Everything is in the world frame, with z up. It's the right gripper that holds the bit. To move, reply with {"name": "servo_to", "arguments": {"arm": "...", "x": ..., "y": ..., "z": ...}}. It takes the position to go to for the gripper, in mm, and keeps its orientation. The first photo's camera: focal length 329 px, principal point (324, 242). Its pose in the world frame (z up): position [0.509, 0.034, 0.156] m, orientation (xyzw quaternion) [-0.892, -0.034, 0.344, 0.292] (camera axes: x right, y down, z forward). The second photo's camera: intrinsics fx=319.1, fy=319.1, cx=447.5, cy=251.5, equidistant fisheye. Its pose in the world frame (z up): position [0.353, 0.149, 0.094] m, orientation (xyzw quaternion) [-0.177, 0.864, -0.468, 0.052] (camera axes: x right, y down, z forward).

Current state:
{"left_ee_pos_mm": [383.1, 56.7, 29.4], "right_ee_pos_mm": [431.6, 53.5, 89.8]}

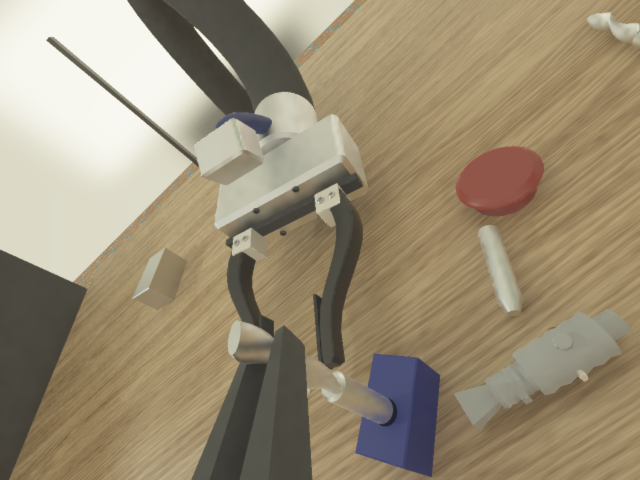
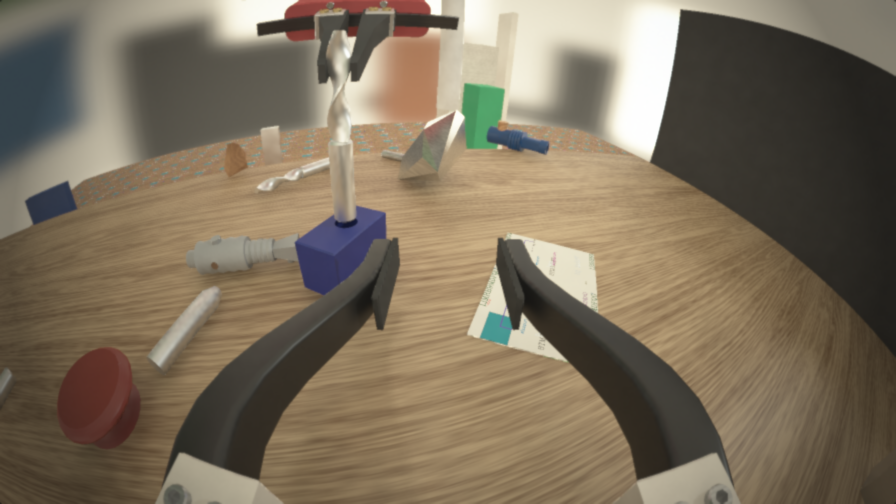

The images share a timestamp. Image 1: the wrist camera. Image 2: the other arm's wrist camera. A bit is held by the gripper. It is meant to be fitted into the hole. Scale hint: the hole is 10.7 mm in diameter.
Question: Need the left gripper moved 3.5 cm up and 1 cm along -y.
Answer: {"name": "servo_to", "arguments": {"arm": "left", "x": 383.1, "y": 46.7, "z": 64.4}}
